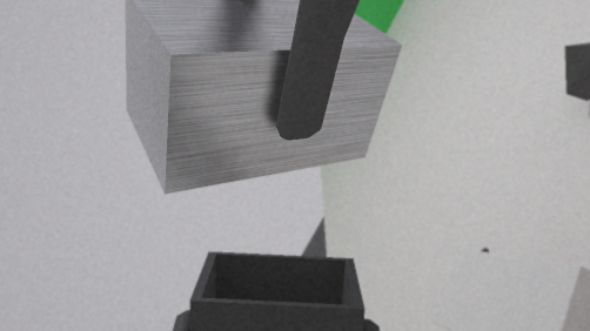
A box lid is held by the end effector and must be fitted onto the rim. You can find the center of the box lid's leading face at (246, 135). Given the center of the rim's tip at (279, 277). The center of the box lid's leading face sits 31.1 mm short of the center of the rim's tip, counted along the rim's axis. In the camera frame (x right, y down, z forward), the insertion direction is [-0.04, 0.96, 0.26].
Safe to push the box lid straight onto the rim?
Not yet. Swing the box lid's tail end 7° left and 19° away from the camera, pivoting on its leading end. Turn it 31° clockwise, as seen from its tail end. Move the box lid 7.6 mm right and 1.0 mm towards the camera. Then push it straight on.
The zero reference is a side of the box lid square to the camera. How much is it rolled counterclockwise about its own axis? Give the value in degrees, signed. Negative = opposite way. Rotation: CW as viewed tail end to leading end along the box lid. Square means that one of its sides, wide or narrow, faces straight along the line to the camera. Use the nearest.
29
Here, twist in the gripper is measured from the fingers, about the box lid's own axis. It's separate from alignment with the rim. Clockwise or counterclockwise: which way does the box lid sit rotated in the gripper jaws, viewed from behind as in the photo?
Counterclockwise
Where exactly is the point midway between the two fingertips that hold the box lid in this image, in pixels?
(261, 91)
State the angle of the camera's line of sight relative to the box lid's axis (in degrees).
57°
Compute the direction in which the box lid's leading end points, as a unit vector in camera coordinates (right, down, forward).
[-0.17, 0.82, 0.55]
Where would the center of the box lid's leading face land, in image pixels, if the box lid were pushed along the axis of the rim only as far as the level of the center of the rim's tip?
(243, 274)
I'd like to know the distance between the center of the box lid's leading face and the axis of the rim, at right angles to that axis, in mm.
7.7 mm
